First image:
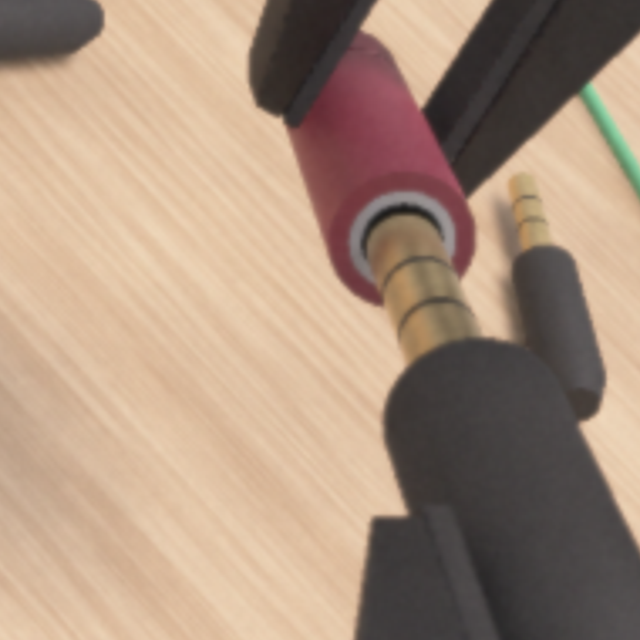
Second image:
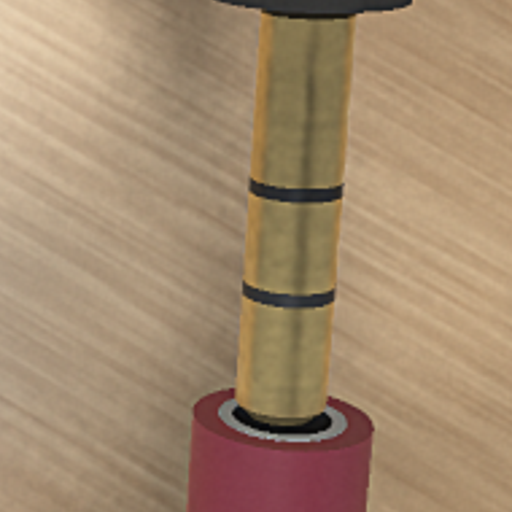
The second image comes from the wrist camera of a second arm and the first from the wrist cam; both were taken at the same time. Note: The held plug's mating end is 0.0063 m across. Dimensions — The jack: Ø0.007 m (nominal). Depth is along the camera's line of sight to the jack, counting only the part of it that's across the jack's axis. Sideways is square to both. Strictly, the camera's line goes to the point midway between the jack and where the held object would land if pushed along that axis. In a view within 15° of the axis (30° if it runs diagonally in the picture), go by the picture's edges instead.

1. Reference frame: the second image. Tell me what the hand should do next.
It's lined up and straight, so push it straight in.
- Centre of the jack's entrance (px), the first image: (402, 241)
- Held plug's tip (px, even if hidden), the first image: (402, 245)
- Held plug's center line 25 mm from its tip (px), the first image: (459, 386)
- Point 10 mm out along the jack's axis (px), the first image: (423, 292)
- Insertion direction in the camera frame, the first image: [-0.01, -0.27, 0.96]
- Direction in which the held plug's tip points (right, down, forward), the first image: [-0.01, -0.28, 0.96]
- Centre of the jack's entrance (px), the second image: (282, 417)
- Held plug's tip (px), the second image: (279, 414)
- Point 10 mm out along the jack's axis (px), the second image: (292, 284)
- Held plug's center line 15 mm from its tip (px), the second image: (294, 212)
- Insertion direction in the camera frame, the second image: [0.00, 0.96, 0.27]
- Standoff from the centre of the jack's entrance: 0 mm
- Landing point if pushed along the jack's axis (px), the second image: (279, 416)
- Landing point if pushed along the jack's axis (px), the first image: (401, 244)
